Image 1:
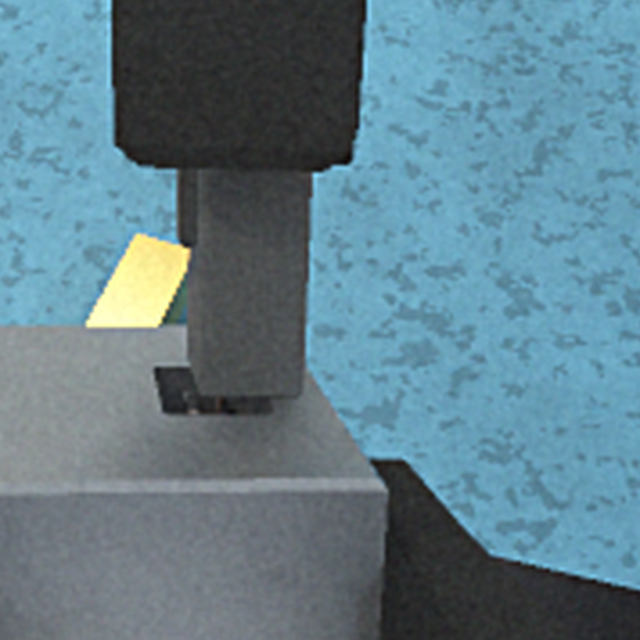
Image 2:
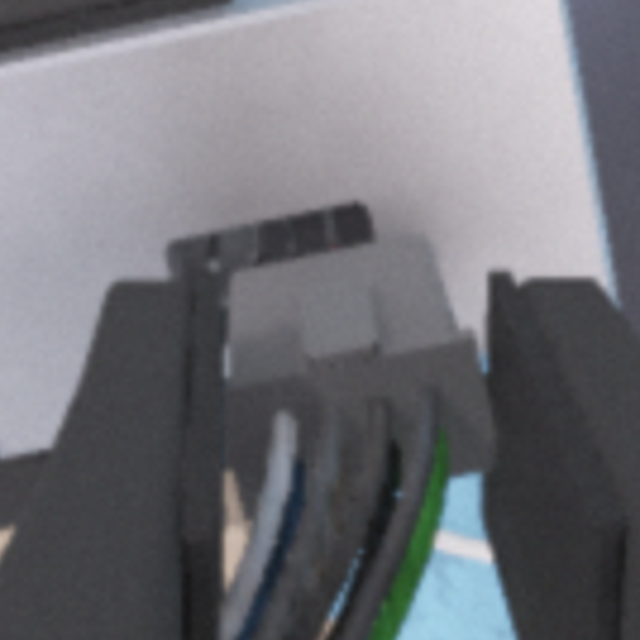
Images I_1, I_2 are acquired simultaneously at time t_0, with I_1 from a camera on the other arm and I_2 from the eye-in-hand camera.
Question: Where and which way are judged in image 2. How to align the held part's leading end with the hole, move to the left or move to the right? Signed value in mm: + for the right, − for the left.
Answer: -4.3

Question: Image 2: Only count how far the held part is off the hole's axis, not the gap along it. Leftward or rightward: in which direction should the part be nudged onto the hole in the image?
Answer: Leftward
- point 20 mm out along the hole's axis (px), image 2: (283, 370)

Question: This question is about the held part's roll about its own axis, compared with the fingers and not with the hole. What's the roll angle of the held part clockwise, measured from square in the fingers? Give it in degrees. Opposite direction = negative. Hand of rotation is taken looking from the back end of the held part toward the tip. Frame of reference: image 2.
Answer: -12
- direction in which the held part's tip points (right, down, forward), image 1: [0.00, 0.96, 0.30]
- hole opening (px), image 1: (211, 389)
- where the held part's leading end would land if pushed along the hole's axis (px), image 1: (241, 376)
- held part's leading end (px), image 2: (339, 304)
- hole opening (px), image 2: (277, 277)
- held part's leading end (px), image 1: (241, 374)
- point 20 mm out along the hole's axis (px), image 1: (216, 143)
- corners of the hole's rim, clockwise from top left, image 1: (151, 366), (252, 365), (277, 414), (163, 415)

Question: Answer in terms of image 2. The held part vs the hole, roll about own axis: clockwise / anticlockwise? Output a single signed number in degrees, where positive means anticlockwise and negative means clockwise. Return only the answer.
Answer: 0
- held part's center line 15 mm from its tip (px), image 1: (247, 198)
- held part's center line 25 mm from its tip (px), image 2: (359, 430)

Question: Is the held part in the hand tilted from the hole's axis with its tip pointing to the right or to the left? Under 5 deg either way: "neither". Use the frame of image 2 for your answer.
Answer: neither

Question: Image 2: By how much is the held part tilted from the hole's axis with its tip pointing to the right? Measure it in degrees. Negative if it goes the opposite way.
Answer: 0
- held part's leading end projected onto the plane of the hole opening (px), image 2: (339, 303)

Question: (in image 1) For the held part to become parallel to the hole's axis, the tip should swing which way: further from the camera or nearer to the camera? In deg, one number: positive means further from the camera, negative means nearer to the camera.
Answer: 0
